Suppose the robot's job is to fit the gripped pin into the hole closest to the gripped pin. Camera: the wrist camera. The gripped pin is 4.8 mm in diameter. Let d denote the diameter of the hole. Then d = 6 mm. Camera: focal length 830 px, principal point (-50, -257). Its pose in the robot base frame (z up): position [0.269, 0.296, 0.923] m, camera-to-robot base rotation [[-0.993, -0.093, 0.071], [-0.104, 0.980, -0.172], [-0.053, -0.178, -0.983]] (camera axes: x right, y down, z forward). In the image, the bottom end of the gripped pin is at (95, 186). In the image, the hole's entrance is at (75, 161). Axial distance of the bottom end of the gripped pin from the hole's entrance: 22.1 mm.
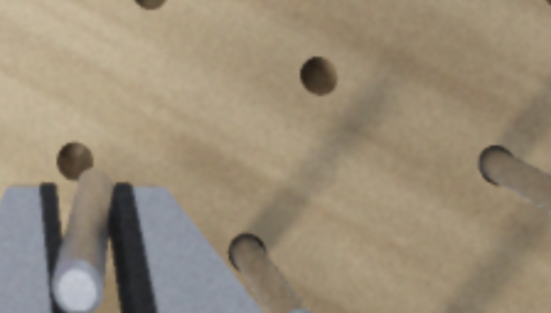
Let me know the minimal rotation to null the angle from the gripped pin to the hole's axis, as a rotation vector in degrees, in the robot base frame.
[-2, -10, 0]

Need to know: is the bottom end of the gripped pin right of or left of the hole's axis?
right

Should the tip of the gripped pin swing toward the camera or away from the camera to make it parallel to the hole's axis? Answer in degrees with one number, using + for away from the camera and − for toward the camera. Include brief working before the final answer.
Tip at (95, 186)
30 mm back along its center line: (81, 268)
If it were straight, that would be at (131, 289)
The difference has a component of 33.8 px toward the camera
At about 11.05 px/mm, that's 33.8 / 11.05 = 3.1 mm
Its rear end leans asin(3.1 / 30) = 6° that way, so its tip points away from the camera
So: -6

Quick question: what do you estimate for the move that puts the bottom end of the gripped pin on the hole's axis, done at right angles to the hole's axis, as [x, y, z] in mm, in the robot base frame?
[0.4, 3.5, 0.0]

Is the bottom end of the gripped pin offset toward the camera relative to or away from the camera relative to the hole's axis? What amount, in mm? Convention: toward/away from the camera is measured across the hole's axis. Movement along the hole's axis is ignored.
3.1 mm toward

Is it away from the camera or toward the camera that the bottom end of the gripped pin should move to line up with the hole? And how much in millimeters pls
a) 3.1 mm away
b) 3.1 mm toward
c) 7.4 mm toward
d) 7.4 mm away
a

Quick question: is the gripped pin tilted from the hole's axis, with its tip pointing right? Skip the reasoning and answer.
yes

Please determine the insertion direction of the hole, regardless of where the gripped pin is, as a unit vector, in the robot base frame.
[0.00, 0.00, -1.00]
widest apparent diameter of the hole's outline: 40 px
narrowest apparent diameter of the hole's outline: 37 px
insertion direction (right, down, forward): [0.05, 0.18, 0.98]
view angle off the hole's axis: 17°
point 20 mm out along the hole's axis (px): (88, 207)
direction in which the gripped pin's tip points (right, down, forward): [0.21, 0.23, 0.95]
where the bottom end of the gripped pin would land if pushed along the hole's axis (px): (79, 138)
